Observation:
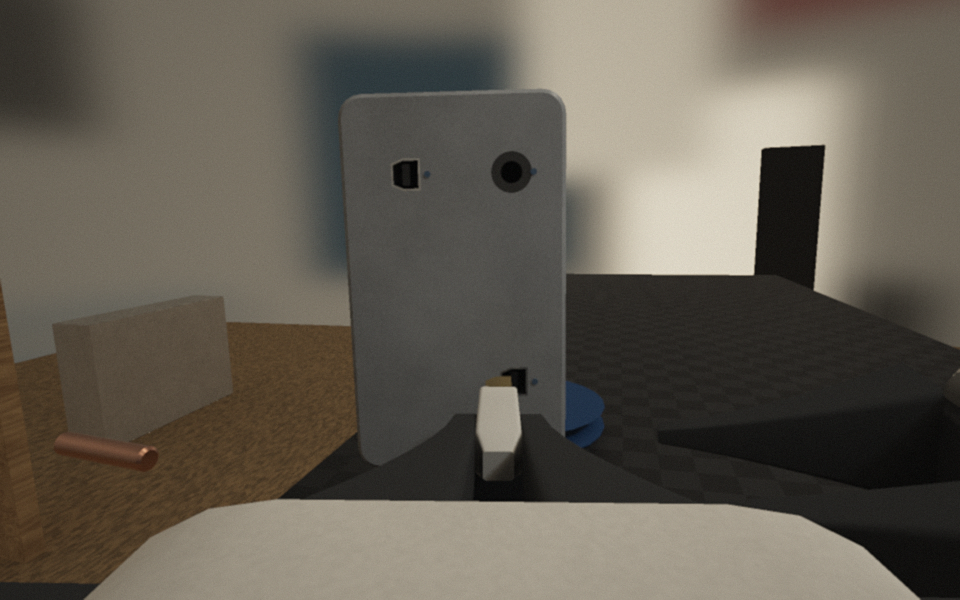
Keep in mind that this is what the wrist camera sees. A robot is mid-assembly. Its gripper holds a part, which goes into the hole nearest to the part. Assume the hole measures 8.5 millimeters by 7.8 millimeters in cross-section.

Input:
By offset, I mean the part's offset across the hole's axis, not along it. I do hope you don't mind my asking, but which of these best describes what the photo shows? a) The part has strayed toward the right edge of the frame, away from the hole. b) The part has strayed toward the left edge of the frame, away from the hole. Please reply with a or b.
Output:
b
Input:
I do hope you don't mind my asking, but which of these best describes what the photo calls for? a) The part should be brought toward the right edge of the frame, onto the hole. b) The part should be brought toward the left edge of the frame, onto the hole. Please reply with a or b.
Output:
a
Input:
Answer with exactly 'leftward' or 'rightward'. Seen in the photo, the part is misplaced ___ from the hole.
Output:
leftward
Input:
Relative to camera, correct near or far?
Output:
Far
